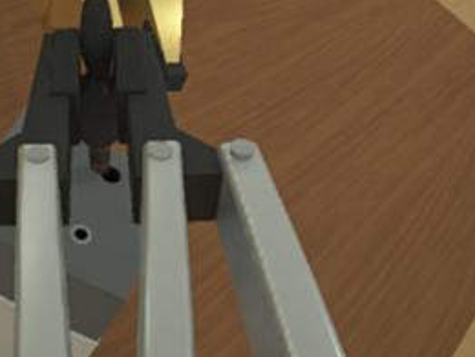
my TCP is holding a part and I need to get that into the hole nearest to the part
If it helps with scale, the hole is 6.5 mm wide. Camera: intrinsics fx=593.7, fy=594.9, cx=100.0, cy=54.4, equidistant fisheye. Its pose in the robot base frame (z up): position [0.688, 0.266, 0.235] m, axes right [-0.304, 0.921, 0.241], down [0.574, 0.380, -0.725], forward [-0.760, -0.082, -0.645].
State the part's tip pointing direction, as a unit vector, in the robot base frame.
[0.09, 0.30, -0.95]
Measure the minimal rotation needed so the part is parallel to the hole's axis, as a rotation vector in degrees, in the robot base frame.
[-17, 5, 0]
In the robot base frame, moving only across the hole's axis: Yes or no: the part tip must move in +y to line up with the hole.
yes
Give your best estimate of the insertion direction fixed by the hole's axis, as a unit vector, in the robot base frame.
[0.00, 0.00, -1.00]
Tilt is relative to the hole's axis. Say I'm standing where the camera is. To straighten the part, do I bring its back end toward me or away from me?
Toward
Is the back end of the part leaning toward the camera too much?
No
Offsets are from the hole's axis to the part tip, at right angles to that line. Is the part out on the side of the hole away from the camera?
No
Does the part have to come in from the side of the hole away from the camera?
No
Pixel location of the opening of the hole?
(110, 174)
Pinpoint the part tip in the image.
(99, 168)
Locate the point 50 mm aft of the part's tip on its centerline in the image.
(96, 15)
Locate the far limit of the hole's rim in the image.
(114, 166)
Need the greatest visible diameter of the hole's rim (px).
22 px
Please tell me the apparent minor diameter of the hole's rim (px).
17 px
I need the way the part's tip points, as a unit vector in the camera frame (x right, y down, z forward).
[0.02, 0.85, 0.52]
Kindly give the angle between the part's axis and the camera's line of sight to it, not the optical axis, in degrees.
47.5 deg
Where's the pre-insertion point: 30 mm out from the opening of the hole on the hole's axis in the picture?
(140, 107)
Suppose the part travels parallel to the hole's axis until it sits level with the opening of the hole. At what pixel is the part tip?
(97, 174)
